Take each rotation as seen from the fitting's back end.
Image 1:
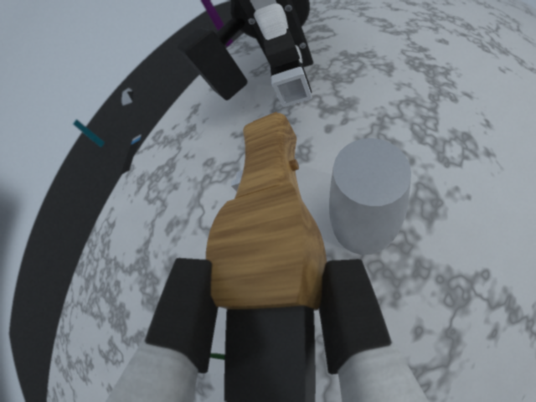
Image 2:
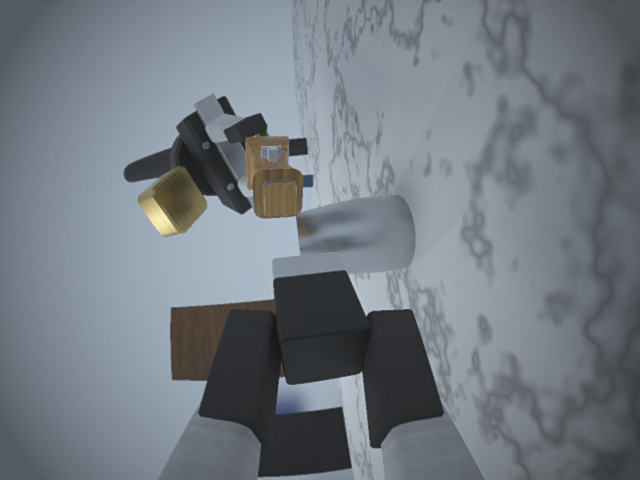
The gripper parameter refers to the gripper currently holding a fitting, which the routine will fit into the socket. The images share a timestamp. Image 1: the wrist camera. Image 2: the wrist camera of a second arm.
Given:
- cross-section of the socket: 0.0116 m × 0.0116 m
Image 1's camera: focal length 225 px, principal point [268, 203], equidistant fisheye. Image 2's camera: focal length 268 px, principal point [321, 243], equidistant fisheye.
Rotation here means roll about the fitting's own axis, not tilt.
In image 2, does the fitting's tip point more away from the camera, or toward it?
Toward

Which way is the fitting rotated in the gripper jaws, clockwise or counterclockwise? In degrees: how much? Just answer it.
26 degrees counterclockwise

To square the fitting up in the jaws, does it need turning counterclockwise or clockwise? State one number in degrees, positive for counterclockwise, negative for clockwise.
-26
